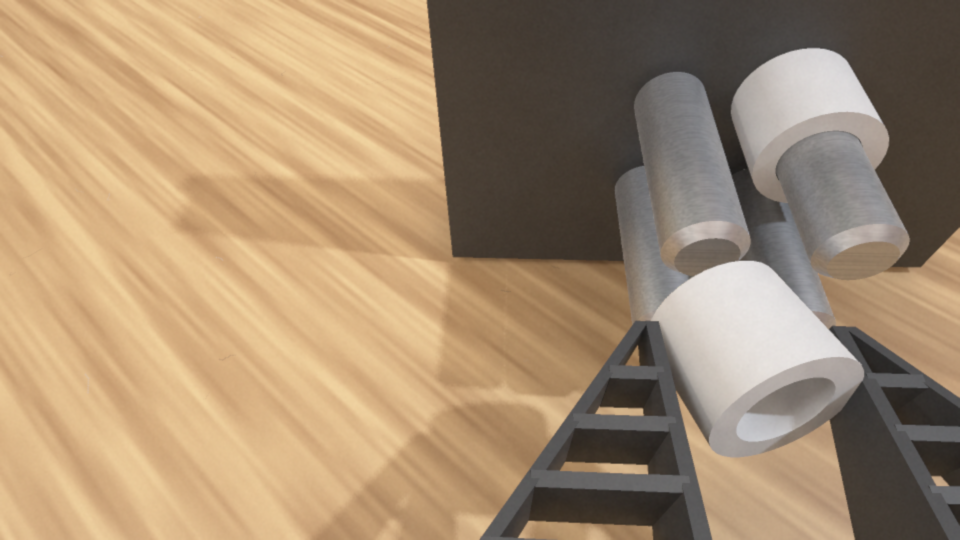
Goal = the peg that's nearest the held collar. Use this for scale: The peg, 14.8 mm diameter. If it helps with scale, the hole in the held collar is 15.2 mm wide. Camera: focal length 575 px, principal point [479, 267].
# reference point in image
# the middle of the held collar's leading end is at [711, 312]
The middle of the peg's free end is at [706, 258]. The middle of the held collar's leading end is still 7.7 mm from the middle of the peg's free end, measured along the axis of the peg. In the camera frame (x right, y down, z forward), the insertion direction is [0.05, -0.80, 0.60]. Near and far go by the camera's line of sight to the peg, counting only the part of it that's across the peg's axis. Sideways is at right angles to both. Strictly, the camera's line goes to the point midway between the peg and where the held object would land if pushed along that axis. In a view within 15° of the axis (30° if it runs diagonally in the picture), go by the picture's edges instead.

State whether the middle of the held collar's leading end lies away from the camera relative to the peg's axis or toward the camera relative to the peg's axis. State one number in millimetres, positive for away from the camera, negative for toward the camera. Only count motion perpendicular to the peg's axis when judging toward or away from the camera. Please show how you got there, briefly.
Leading end at [711, 312], peg at [706, 258]
Gap along the axis ≈ 7.7 mm
Pushed straight on, it lands at [703, 276]
Its miss has a component of 16.9 px away from the camera
Scale that way ≈ 3.3 px/mm
Offset = 16.9 / 3.3 = 5.1 mm
Answer: 5.1
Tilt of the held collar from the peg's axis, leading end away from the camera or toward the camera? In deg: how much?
Away, 3 degrees
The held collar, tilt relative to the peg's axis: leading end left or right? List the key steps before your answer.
Leading end at [711, 312]
20 mm back along its center line: [784, 410]
If it were straight, that would be at [737, 426]
The difference has a component of 49.9 px right
At about 7.4 px/mm, that's 49.9 / 7.4 = 6.7 mm
Its rear end leans asin(6.7 / 20) = 20° that way, so its leading end points left
Answer: Left
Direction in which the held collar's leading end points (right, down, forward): [-0.24, -0.65, 0.72]
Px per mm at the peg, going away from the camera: 3.4
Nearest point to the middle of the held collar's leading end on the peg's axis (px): [715, 295]
